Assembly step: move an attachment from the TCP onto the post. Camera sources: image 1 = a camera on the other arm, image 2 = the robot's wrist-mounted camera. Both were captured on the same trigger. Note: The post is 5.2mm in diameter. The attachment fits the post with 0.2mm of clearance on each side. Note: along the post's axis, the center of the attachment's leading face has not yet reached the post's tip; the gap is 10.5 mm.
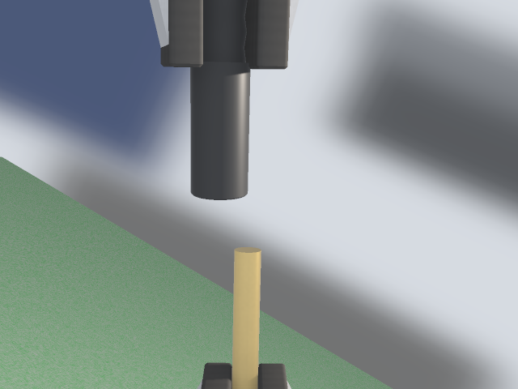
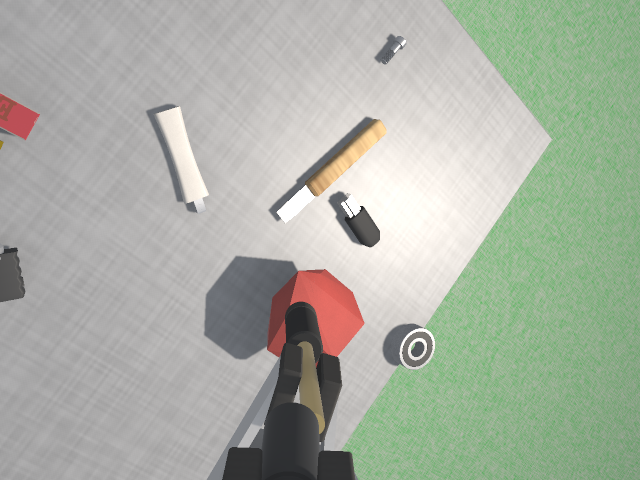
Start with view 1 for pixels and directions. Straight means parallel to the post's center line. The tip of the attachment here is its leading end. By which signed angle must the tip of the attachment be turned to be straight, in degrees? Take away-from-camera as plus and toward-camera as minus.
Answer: -7°

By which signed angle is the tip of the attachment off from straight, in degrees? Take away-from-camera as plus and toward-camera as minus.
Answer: +7°

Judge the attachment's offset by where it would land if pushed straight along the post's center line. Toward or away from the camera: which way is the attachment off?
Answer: Away from the camera

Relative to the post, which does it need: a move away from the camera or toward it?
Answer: toward

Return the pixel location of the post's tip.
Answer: (247, 249)

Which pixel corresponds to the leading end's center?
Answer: (219, 193)

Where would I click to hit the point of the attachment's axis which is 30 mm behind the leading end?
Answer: (220, 32)

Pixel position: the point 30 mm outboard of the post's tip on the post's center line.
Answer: (251, 91)

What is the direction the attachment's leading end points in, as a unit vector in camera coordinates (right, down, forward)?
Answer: [-0.02, 0.97, 0.23]

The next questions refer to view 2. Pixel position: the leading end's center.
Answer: (291, 426)

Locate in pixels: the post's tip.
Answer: (313, 424)

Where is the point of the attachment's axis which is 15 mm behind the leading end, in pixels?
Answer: (289, 468)

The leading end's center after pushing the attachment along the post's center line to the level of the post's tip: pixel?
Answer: (291, 408)

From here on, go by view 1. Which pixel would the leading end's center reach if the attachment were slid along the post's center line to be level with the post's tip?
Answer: (218, 246)
